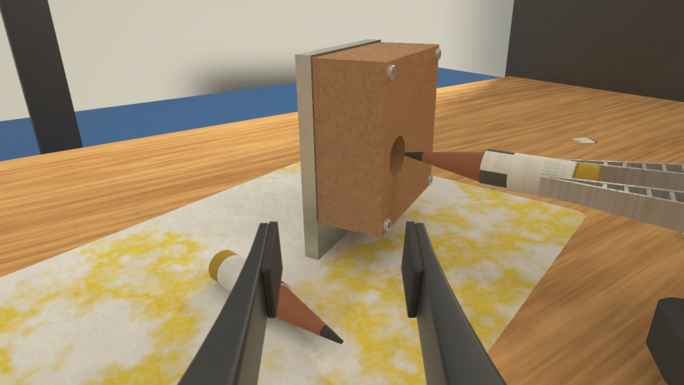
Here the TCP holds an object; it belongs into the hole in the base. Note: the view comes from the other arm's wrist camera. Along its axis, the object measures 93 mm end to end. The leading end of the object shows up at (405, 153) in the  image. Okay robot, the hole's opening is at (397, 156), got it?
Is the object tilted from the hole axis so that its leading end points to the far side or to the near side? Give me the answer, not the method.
far side
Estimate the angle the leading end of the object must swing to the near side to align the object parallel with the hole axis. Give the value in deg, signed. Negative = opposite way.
6
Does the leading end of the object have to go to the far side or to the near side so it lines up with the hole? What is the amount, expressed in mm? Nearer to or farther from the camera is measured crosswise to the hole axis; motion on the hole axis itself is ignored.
2 mm to the far side
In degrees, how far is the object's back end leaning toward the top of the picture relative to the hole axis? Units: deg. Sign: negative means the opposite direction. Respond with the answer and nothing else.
-1
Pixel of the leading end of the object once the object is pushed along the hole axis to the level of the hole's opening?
(397, 152)
